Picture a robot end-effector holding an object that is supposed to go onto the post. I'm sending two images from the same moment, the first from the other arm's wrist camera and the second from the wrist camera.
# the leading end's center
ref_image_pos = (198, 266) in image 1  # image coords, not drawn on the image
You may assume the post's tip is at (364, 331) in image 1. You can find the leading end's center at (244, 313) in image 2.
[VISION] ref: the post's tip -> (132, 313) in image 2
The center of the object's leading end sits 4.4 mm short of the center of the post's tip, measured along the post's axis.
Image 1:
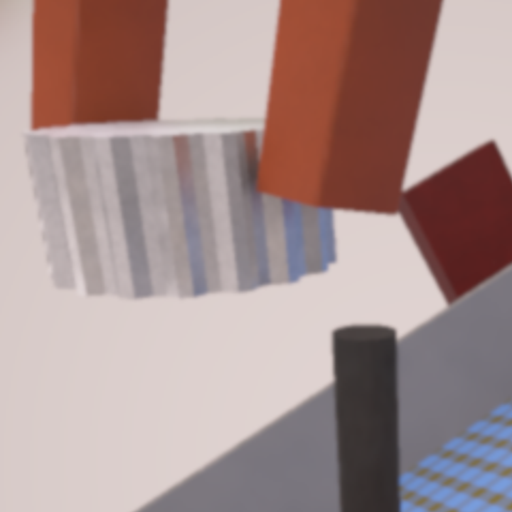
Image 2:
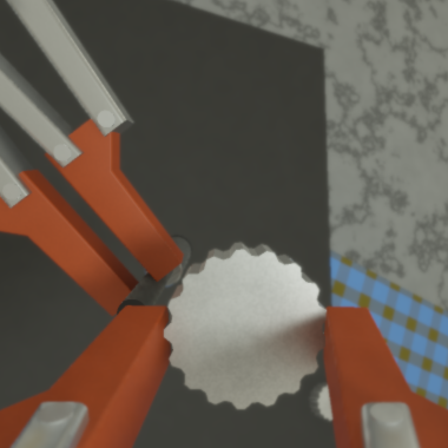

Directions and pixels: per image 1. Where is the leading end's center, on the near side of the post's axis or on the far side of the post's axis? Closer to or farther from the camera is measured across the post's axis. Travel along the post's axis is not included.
far side
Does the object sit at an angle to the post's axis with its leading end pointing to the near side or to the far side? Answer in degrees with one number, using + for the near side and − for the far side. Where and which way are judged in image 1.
-1
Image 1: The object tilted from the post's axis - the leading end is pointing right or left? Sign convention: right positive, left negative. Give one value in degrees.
1
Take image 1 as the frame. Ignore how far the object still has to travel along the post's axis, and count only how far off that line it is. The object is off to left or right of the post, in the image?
Left
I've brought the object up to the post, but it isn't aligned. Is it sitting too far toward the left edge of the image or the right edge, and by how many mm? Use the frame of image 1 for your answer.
The left edge, 19 mm
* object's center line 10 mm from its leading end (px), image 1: (187, 185)
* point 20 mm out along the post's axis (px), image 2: (114, 338)
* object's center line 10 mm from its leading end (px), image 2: (246, 322)
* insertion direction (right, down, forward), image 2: [-0.14, -0.15, 0.98]
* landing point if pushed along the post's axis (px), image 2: (244, 308)
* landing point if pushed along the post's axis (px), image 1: (201, 300)
